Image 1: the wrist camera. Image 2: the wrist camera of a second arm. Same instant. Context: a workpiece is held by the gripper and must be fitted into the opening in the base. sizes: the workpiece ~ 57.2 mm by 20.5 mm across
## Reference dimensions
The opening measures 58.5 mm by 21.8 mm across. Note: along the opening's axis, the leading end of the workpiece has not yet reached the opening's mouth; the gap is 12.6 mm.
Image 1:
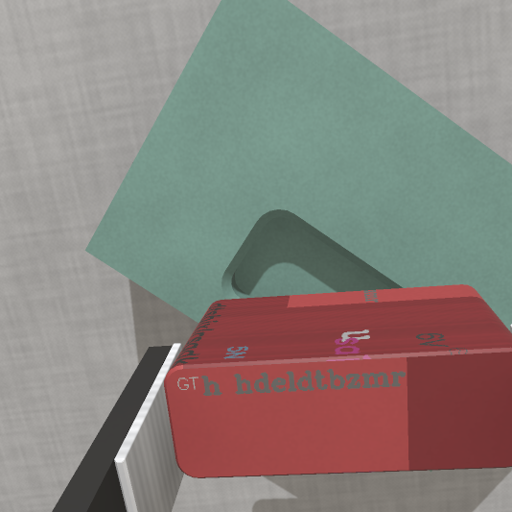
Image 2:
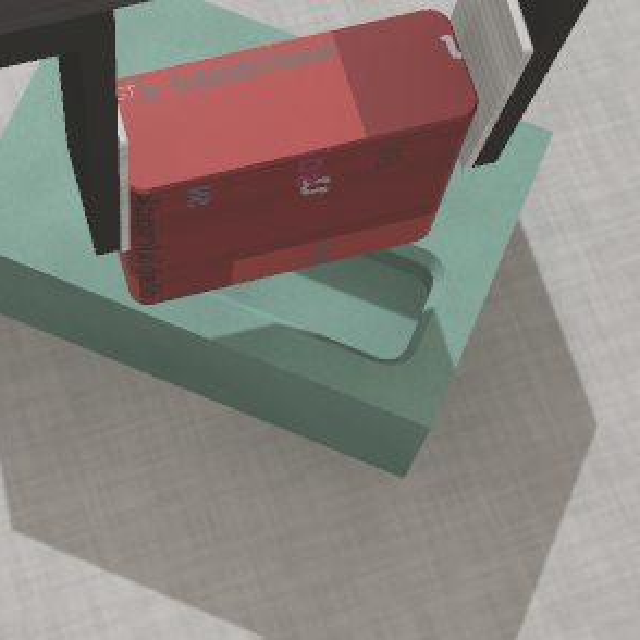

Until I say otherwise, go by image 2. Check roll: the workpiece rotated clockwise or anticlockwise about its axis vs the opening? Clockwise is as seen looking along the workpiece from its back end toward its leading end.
anticlockwise

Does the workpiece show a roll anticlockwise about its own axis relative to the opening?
yes

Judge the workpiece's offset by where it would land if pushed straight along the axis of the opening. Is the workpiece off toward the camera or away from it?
toward

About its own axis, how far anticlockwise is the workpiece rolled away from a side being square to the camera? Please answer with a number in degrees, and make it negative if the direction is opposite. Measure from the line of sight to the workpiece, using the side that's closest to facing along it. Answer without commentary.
23
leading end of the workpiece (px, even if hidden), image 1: (341, 337)
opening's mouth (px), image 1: (353, 321)
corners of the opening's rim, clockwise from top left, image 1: (274, 211), (482, 352), (424, 421), (223, 289)
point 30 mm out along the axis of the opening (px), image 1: (358, 369)
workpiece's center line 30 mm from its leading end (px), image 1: (344, 395)
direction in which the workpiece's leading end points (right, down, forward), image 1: [0.08, -0.34, 0.94]
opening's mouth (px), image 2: (280, 257)
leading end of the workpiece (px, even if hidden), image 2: (270, 224)
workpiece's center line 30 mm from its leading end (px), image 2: (284, 129)
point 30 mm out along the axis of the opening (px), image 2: (294, 171)
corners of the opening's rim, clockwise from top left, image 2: (164, 157), (441, 265), (401, 361), (119, 249)
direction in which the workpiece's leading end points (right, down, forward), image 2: [0.00, 0.24, 0.97]
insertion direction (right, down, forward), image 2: [0.00, 0.24, 0.97]
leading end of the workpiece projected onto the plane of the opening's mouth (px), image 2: (265, 258)
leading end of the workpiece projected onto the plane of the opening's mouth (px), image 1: (341, 319)

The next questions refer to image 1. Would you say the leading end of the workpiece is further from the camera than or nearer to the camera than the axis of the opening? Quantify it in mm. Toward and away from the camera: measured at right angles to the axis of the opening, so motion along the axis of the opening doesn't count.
nearer, 1 mm
